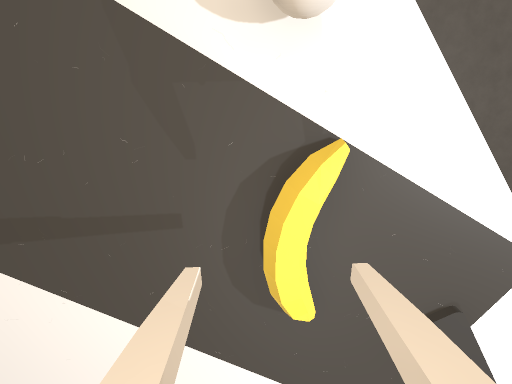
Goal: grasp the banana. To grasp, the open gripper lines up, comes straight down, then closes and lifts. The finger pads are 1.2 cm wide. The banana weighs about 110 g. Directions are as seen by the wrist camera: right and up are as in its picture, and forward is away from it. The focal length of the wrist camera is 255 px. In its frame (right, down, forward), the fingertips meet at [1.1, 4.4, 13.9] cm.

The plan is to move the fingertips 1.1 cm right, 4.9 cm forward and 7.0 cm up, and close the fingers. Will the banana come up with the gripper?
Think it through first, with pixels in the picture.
Open fingertips: [230, 158] and [341, 156]
Their height above the table: 1.1 cm
Way in: a finger hits the banana at [344, 160].
Answer: No.

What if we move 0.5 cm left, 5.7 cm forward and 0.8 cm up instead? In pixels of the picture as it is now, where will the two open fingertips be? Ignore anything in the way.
[210, 240] and [316, 237]

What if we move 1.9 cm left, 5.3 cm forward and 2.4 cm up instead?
[191, 219] and [300, 217]
